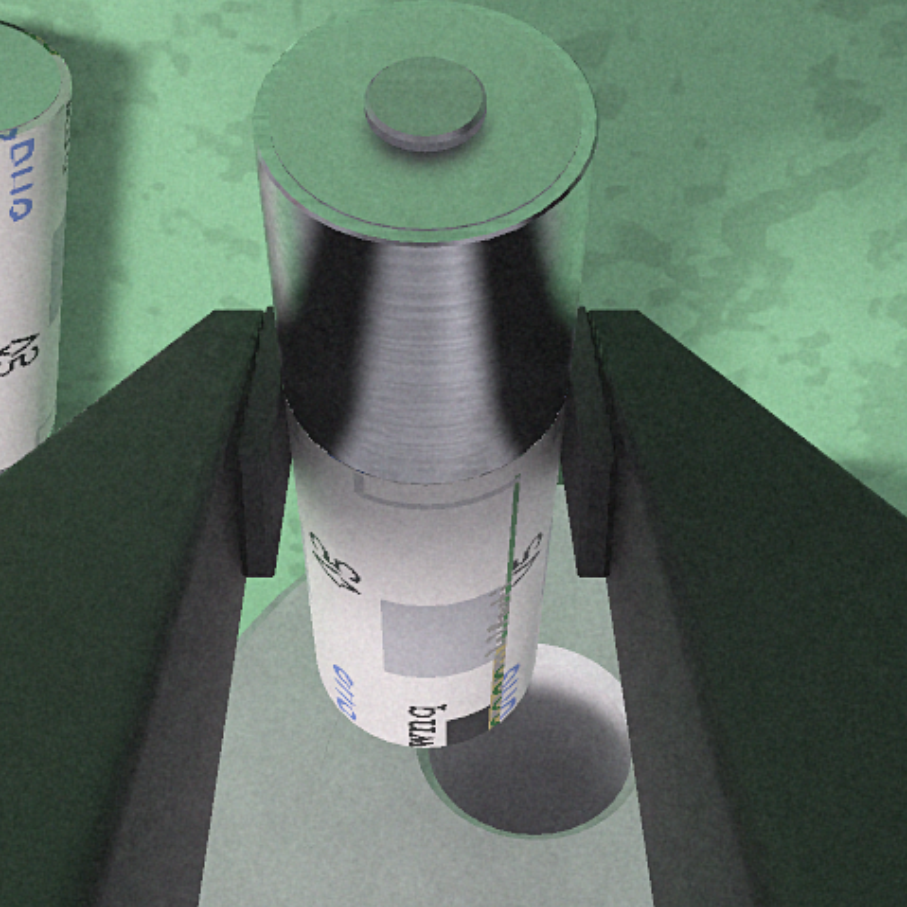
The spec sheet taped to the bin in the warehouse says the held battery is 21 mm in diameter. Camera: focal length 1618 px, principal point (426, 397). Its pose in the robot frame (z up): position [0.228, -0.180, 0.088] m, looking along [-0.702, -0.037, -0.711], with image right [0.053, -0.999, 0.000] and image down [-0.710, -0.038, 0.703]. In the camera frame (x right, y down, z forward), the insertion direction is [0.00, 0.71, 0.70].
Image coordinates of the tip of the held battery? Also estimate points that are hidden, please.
(426, 646)
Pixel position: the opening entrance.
(530, 736)
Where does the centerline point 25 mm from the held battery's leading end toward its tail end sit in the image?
(426, 507)
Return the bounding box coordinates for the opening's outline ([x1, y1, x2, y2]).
[428, 653, 633, 827]
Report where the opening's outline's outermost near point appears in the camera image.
(528, 827)
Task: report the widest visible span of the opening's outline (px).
206
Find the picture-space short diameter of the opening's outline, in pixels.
173
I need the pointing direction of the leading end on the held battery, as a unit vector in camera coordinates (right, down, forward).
[0.00, 0.59, 0.81]
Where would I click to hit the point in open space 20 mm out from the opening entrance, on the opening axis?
(539, 618)
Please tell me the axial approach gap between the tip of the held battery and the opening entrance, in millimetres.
18.3
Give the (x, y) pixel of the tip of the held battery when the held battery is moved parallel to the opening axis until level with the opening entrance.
(426, 753)
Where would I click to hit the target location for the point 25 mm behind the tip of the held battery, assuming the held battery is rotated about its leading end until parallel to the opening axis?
(426, 467)
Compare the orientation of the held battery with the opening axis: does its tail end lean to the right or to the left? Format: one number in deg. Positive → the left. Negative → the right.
0
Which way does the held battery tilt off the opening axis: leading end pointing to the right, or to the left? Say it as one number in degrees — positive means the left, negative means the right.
0
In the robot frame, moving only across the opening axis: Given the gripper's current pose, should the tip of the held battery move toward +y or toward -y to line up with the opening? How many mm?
10.8 mm -y
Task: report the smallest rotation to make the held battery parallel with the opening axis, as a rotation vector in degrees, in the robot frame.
[-1, 9, 0]
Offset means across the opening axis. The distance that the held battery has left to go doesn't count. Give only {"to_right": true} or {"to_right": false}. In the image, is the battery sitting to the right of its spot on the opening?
{"to_right": false}
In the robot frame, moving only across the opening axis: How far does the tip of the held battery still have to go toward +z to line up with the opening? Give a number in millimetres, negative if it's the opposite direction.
-2.0
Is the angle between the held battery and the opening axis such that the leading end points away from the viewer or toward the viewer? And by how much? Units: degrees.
9 degrees away
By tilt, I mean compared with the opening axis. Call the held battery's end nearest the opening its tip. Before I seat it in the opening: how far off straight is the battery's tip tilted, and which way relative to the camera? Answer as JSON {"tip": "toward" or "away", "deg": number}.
{"tip": "away", "deg": 9}
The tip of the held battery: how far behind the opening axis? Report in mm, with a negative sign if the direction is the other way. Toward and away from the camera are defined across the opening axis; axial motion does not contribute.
-2.6
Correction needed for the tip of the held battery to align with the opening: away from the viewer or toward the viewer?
Away
